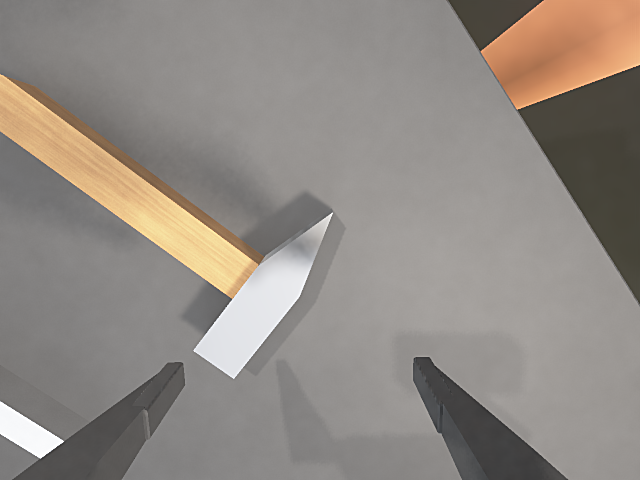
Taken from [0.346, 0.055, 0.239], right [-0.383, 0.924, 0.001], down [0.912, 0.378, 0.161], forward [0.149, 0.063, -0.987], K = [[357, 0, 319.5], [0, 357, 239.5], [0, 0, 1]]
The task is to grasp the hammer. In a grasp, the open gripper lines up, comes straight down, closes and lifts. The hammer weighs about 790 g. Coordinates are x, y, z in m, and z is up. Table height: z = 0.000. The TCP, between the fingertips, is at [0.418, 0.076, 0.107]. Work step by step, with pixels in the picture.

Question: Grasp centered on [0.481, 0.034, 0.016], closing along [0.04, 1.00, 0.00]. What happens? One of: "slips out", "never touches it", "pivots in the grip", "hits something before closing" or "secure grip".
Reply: Open fingertips: [148, 332] and [275, 385]
Their height above the table: 0.016 m
Way in: clear.
The fingers overlap it by 0.015 m from their tips.
They meet a corner or a slope.
That's too steep for friction to hold.
Answer: slips out
